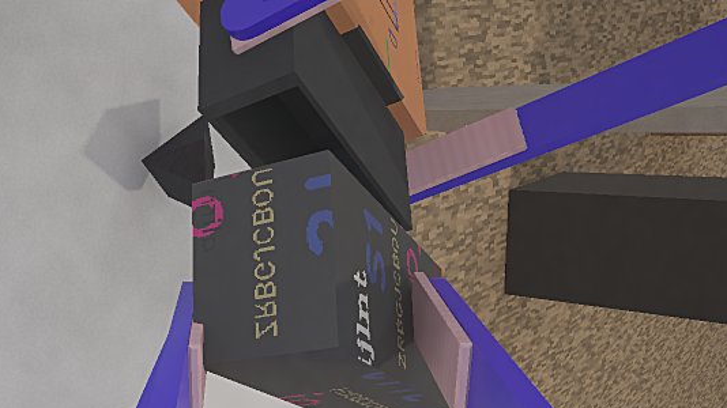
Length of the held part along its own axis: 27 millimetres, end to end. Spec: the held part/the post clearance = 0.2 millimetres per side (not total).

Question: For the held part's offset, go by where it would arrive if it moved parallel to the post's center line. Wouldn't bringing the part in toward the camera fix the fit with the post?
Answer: No
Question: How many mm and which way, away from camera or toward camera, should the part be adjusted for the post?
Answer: 12.2 mm away from the camera.
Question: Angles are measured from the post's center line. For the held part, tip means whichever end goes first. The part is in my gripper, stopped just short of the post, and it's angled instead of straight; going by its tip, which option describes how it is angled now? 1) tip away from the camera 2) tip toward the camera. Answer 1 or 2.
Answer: 2
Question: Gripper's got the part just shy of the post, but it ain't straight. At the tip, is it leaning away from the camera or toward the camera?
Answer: Toward
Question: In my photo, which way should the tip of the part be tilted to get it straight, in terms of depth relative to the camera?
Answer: Away from the camera
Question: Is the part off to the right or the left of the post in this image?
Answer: The right
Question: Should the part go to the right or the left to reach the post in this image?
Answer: The left
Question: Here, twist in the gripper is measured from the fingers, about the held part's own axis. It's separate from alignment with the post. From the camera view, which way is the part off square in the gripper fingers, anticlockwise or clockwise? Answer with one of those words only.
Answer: anticlockwise
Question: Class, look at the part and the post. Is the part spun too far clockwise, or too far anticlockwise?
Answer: clockwise
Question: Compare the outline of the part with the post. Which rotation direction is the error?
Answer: Clockwise
